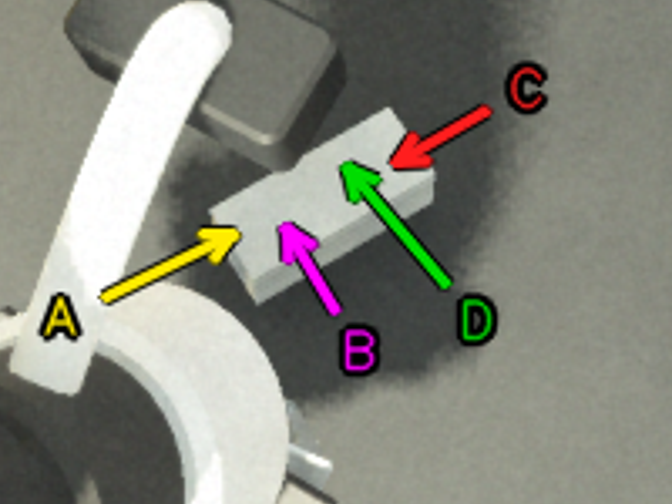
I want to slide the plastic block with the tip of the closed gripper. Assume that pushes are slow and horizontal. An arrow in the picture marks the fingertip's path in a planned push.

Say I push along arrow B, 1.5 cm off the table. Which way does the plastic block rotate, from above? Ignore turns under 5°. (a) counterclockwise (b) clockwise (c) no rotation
b

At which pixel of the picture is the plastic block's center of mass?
(323, 205)

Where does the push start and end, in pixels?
From (334, 309) to (286, 228)
